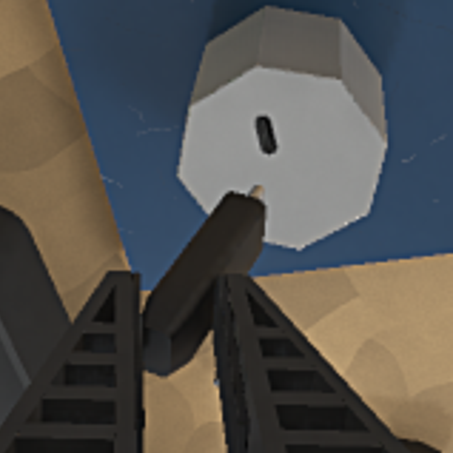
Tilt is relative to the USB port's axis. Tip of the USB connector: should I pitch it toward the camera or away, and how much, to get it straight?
Away, 3.4°
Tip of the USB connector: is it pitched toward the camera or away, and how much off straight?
Toward, 3.4°
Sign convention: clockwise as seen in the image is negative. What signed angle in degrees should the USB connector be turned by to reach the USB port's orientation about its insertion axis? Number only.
16.8
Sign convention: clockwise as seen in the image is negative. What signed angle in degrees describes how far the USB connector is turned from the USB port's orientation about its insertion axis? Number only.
-16.8
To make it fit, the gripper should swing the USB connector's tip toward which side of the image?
Left
